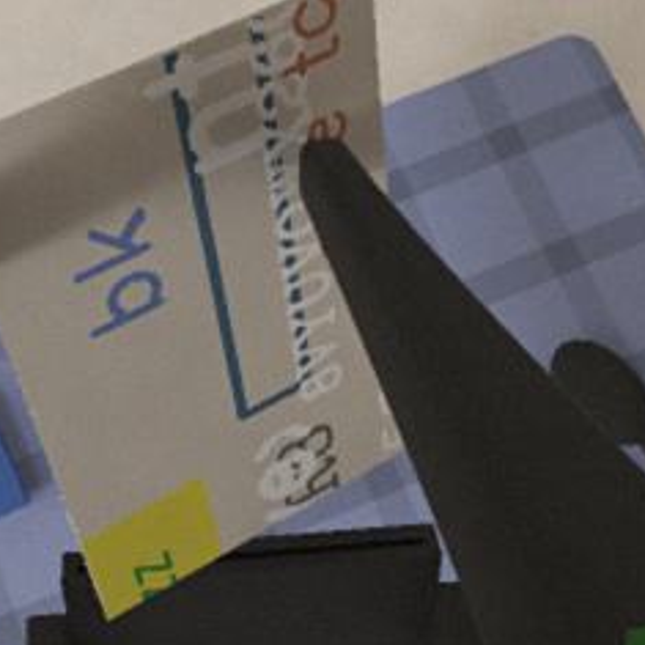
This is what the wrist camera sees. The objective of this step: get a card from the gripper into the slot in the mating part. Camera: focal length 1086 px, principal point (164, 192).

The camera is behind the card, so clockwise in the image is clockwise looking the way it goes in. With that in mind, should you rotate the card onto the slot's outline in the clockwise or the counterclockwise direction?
Rotate it in the clockwise direction.

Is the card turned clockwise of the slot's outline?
No.

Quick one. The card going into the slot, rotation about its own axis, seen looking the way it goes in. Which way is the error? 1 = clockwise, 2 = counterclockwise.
2

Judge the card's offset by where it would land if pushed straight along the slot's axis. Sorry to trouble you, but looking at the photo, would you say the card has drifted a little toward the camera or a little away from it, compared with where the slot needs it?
away

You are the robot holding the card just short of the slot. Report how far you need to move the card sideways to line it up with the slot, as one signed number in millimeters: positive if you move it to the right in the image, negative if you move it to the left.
-2.0 mm

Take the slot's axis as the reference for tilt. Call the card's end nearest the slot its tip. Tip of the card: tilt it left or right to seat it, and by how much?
Left by 6°

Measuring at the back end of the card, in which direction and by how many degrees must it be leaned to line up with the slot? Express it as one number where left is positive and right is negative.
-6°

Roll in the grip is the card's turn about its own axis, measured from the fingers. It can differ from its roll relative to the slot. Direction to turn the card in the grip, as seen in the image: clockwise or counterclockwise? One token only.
clockwise
